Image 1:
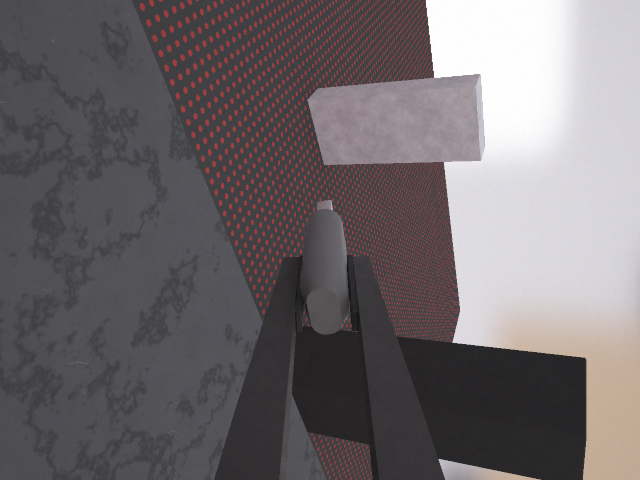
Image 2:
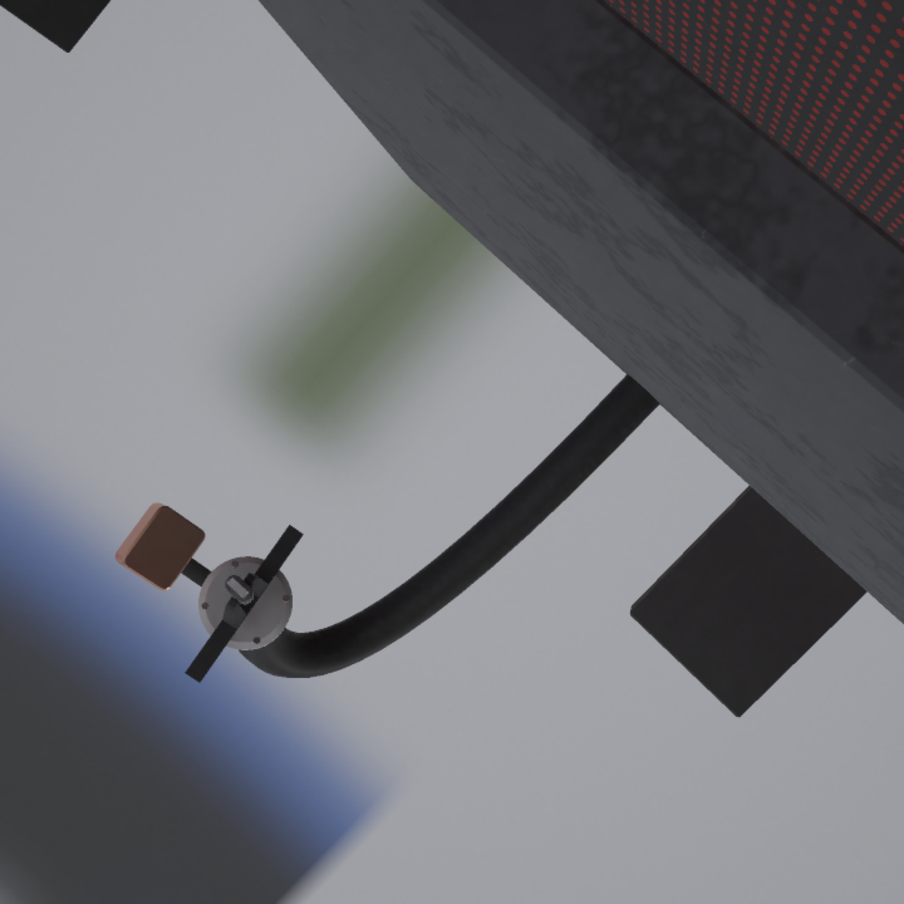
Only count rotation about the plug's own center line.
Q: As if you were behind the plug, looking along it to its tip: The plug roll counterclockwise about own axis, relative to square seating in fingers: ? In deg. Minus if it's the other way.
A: 9
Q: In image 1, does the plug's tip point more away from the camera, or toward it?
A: away
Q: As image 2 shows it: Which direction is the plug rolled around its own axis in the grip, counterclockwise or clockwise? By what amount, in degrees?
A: clockwise, 9°
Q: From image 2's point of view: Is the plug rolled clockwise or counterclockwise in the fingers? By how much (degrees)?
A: clockwise, 9°
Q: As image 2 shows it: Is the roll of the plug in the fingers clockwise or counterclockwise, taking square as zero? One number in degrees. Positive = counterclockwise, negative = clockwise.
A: -9
